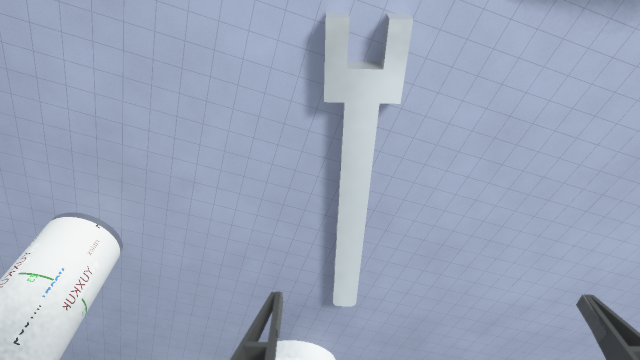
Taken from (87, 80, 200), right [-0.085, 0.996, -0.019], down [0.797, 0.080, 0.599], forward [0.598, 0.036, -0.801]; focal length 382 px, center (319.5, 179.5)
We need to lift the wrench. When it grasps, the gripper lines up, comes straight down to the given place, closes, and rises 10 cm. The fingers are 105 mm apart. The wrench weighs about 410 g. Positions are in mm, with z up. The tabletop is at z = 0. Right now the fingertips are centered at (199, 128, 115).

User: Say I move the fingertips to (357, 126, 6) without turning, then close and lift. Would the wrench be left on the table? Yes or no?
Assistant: Yes

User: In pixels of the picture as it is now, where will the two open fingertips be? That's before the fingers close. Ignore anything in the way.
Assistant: (288, 302) and (414, 303)

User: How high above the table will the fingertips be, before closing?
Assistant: 6 mm

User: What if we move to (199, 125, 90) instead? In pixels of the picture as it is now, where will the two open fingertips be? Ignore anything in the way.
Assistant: (281, 244) and (538, 245)

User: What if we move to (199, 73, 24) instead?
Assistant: (198, 149) and (392, 149)

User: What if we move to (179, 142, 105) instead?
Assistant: (328, 241) and (630, 243)

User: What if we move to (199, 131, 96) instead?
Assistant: (295, 257) and (561, 259)

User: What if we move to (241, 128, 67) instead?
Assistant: (289, 269) and (490, 270)
